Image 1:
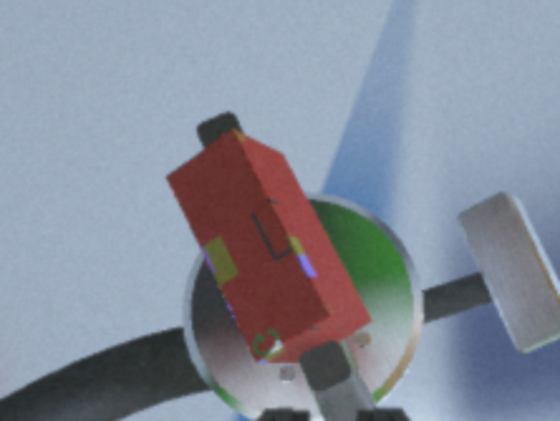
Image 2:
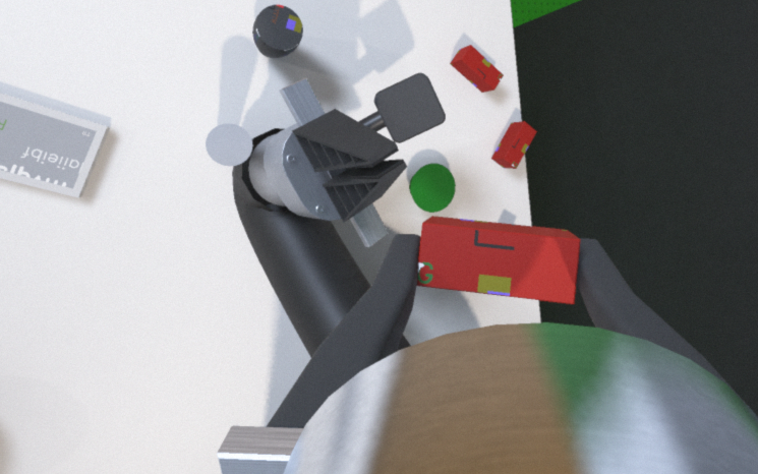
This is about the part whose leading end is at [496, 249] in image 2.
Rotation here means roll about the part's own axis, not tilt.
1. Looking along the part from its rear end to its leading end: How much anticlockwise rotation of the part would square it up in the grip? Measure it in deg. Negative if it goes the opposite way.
4.2
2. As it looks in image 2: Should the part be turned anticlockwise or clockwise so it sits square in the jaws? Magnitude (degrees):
4.2° anticlockwise
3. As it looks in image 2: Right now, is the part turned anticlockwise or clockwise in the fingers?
clockwise
